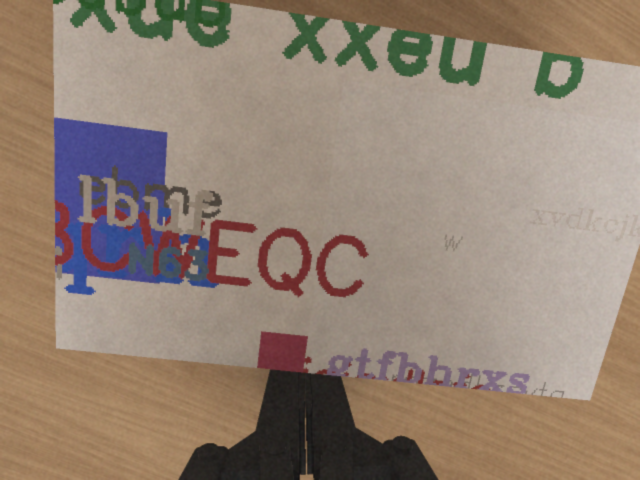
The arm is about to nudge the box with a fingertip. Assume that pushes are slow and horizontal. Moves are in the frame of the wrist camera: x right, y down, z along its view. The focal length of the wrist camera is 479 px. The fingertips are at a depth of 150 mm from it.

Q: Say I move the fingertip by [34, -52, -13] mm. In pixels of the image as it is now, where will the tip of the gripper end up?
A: [423, 228]

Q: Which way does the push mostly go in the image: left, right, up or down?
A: up

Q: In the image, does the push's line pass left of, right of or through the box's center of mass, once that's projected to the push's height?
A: Right of it

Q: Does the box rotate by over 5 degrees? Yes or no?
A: Yes
